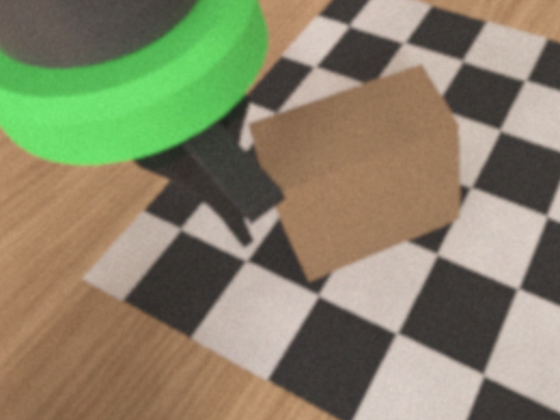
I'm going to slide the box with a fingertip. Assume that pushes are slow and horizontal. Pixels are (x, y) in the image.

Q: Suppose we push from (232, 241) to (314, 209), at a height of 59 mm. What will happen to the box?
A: It slides, and turns counterclockwise by about 10° (seen from above).
